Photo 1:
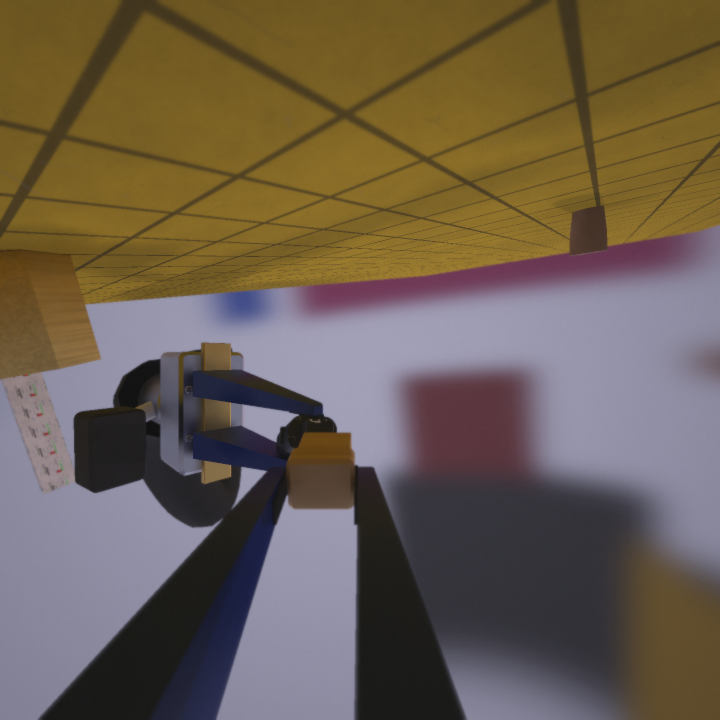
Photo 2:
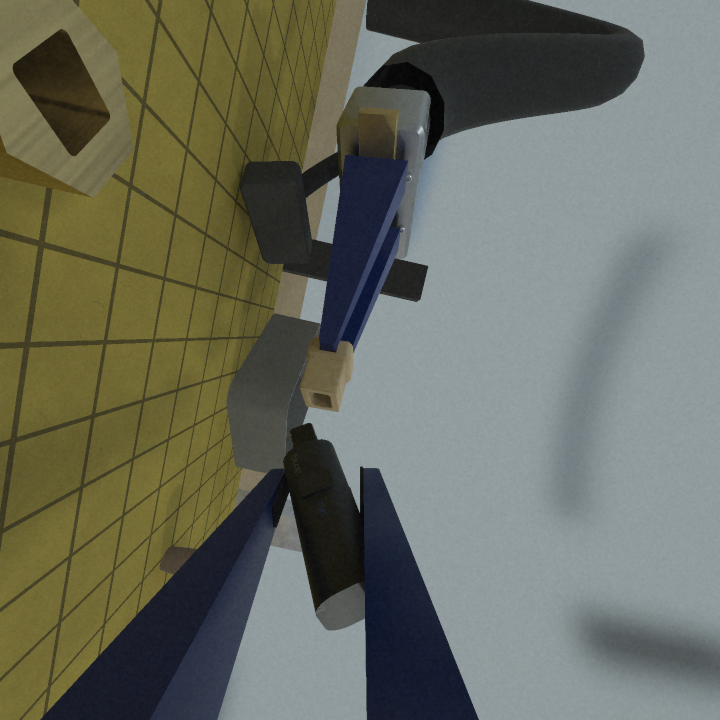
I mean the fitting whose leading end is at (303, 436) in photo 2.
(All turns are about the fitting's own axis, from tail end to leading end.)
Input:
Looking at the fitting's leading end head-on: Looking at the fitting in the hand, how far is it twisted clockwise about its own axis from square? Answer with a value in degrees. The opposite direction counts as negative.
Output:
8

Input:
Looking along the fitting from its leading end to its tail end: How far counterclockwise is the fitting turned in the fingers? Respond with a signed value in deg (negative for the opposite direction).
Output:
-8

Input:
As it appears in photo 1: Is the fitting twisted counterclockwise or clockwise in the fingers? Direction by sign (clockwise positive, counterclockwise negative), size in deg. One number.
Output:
8
